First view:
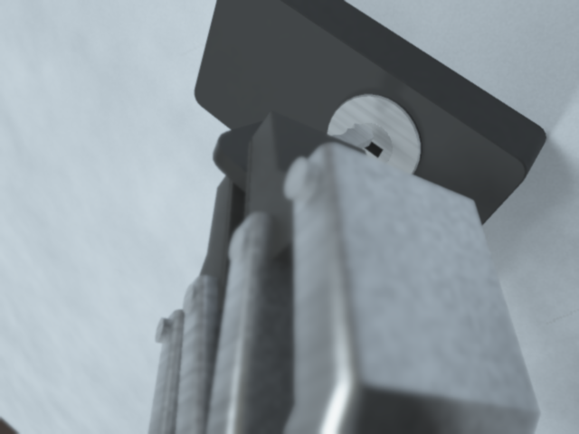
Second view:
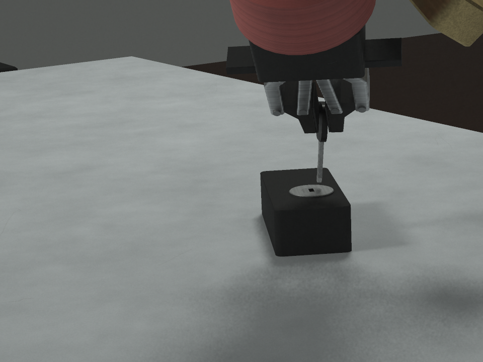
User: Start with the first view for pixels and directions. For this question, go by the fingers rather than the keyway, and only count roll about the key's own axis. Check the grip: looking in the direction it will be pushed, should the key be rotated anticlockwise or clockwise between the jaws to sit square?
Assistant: It should be rotated clockwise between the jaws.

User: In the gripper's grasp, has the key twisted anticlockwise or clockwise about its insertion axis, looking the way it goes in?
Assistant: Anticlockwise

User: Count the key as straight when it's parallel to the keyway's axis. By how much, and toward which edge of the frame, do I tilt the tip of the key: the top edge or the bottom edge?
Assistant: 5° toward the top edge

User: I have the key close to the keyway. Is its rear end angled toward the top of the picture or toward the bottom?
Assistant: Top

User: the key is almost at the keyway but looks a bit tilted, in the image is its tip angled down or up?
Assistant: its tip is angled down.

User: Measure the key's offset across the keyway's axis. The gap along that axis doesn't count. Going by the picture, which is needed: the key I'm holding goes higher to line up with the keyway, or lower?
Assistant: lower

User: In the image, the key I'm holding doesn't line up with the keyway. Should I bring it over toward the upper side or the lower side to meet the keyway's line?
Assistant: lower
